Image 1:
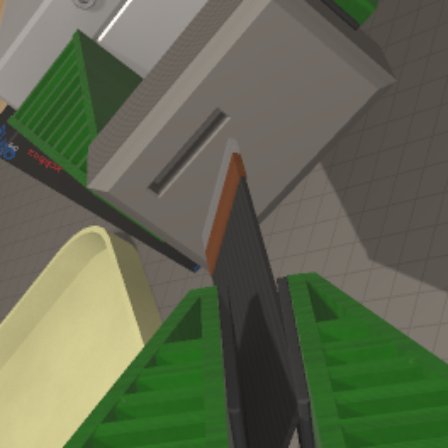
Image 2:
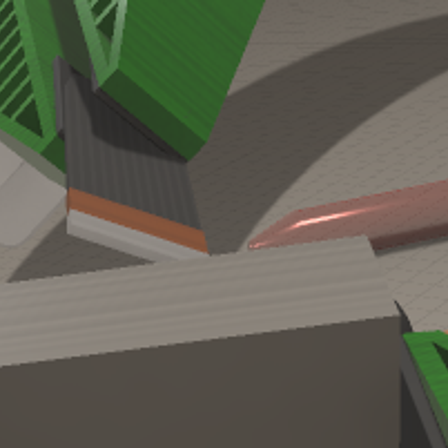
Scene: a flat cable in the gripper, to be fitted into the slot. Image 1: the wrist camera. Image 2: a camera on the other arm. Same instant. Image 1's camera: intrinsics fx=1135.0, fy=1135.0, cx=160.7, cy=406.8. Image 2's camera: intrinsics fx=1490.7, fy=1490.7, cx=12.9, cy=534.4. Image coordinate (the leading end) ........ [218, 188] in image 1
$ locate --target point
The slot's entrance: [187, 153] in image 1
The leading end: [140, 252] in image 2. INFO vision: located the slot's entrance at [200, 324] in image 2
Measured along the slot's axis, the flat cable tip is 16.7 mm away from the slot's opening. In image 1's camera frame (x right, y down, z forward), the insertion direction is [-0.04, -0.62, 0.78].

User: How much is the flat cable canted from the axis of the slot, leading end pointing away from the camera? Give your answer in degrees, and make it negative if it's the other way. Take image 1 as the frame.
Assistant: -3
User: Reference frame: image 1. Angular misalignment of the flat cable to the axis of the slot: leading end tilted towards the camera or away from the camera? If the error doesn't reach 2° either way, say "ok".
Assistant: Towards
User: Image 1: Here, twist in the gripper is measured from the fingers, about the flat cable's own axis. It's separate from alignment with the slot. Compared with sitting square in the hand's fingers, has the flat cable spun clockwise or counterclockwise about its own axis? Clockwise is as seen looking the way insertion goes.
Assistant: Clockwise
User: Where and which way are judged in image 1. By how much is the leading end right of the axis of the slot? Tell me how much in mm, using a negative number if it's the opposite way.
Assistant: 3.5
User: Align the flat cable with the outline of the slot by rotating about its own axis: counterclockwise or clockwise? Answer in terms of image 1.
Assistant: Clockwise
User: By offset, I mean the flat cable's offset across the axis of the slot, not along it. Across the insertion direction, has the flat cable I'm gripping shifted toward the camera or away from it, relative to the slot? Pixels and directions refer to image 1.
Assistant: It has shifted toward the camera.
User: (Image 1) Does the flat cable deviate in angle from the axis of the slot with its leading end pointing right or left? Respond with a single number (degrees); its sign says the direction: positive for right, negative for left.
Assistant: -2
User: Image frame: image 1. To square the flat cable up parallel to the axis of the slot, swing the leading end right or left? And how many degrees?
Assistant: Right, 2°
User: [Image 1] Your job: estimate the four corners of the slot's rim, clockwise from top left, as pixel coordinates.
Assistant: [217, 109], [228, 117], [158, 196], [148, 188]
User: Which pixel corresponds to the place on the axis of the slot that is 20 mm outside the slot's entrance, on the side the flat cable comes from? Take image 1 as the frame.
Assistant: [195, 221]
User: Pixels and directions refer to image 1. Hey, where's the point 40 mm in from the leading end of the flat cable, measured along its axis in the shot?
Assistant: [264, 379]
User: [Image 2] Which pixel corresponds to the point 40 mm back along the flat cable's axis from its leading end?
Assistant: [121, 120]
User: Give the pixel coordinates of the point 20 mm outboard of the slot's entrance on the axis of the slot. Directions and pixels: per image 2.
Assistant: [181, 226]
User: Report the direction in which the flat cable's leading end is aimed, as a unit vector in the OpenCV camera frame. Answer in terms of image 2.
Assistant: [-0.02, 0.55, -0.83]
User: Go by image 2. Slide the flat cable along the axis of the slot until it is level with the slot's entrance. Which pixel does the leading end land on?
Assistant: [152, 336]
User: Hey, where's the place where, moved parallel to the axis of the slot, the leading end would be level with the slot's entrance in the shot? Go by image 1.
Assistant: [209, 134]
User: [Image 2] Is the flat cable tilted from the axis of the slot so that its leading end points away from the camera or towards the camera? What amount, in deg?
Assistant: Towards, 3°
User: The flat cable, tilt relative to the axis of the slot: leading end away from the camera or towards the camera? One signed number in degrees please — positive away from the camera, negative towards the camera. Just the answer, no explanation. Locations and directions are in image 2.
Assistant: -3
